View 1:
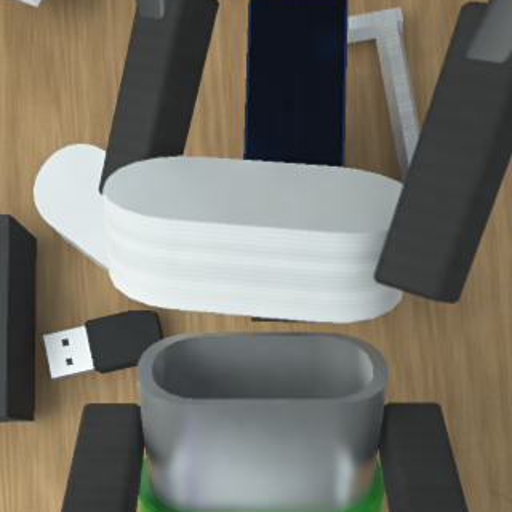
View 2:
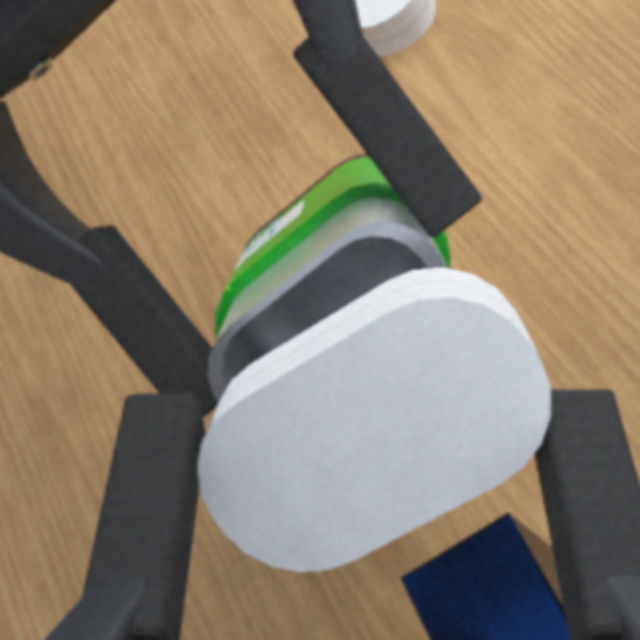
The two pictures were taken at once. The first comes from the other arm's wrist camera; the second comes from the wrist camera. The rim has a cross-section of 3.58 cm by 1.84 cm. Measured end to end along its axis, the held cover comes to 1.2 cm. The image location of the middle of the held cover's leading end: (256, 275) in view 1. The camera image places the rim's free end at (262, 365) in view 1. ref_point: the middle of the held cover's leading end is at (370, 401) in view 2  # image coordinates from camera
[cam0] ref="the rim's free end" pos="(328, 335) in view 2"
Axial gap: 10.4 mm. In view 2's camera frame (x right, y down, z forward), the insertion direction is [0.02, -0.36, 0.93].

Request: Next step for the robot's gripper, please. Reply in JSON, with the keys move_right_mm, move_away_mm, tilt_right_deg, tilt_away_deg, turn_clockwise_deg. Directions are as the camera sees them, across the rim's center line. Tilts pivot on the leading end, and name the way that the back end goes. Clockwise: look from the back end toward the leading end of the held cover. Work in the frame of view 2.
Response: {"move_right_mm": -5.3, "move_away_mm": -5.5, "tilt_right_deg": 2, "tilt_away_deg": -1, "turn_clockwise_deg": -6}
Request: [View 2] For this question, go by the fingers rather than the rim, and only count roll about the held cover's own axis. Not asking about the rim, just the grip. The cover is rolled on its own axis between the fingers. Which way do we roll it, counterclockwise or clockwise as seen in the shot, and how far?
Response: Clockwise, 32°
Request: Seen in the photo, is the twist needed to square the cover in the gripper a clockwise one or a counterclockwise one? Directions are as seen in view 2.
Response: It's a clockwise twist.
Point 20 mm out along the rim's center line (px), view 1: (264, 233)
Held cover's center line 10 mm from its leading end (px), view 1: (260, 207)
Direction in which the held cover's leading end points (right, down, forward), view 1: [-0.04, 0.79, 0.61]
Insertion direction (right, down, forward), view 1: [0.01, 0.79, 0.61]
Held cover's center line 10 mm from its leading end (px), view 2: (369, 435)
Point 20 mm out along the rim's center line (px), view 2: (325, 387)
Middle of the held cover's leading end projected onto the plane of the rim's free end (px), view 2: (368, 373)
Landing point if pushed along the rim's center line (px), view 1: (255, 337)
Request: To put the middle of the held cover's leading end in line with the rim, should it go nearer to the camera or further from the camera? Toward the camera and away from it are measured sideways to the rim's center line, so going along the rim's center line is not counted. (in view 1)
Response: Nearer
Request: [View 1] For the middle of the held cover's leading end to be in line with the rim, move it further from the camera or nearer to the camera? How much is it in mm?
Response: Nearer, 7.5 mm
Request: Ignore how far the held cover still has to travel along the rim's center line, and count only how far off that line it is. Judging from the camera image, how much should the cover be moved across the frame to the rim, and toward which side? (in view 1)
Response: 1.0 mm toward the right
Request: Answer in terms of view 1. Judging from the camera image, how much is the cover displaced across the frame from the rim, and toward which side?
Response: 1.0 mm toward the left
